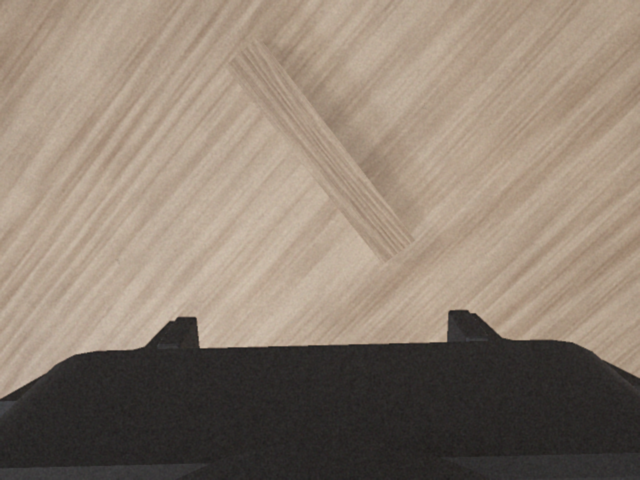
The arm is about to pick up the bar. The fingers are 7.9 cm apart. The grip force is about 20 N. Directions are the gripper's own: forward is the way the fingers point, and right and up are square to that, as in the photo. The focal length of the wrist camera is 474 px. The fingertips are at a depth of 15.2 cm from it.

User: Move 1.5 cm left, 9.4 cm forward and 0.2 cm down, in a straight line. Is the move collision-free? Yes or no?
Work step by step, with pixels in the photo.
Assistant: Path of the gripper's tip: (323, 343) to (291, 263)
Height above the table: 10.1 cm to 0.7 cm
After 9.0 cm, a finger hits the bar at (371, 245).
Answer: No
